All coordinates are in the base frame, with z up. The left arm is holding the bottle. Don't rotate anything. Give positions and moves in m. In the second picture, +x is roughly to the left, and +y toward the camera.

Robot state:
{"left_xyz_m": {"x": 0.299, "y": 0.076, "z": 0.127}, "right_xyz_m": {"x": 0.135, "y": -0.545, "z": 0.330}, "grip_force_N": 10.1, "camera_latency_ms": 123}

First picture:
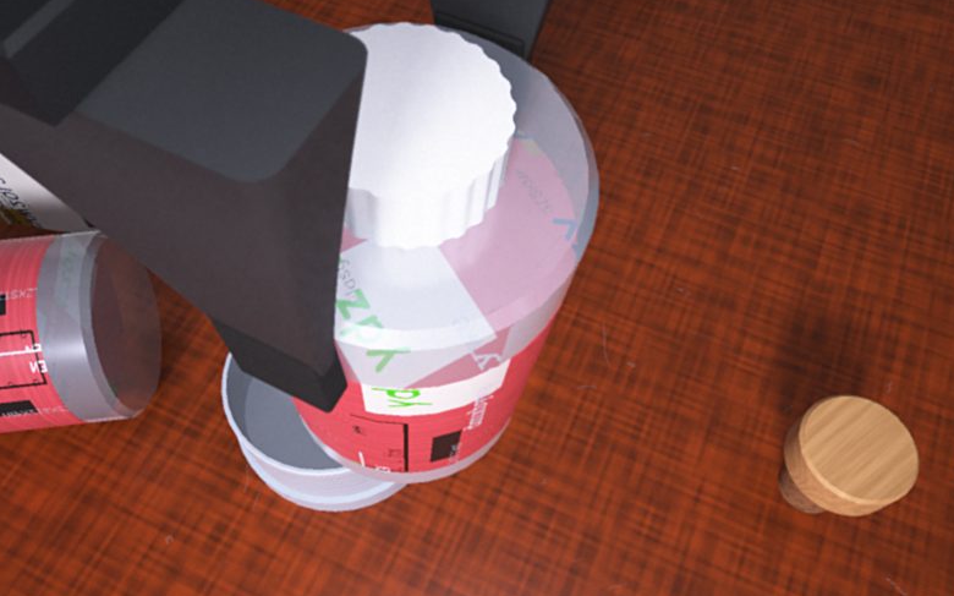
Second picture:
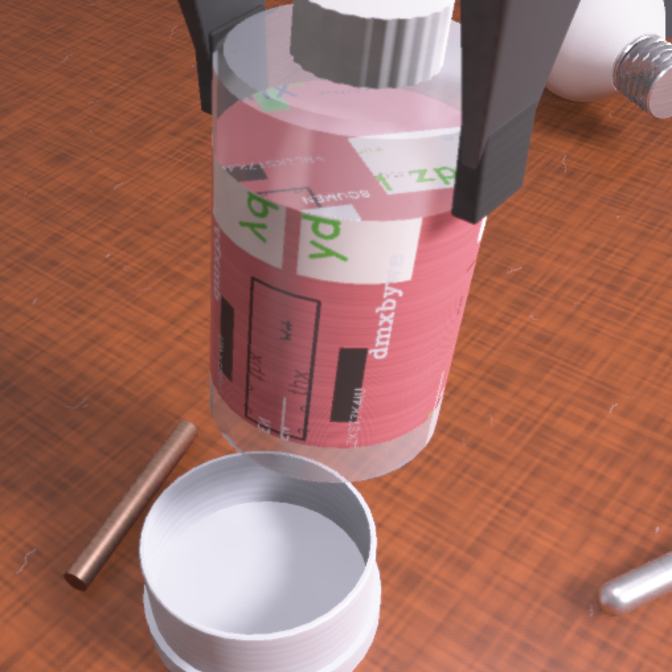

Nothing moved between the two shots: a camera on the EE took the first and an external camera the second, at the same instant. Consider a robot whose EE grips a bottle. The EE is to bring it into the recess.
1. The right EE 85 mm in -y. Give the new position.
{"x": 0.135, "y": -0.630, "z": 0.330}
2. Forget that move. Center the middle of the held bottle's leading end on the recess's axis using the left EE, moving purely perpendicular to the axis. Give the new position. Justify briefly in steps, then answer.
Now at {"x": 0.299, "y": 0.076, "z": 0.127}
Move by {"x": 0.019, "y": 0.021, "z": 0.000}
x: 0.299 + 0.019 = 0.318
y: 0.076 + 0.021 = 0.097
z: 0.127 + 0.000 = 0.127
Final answer: {"x": 0.318, "y": 0.097, "z": 0.127}
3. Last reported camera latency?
123 ms
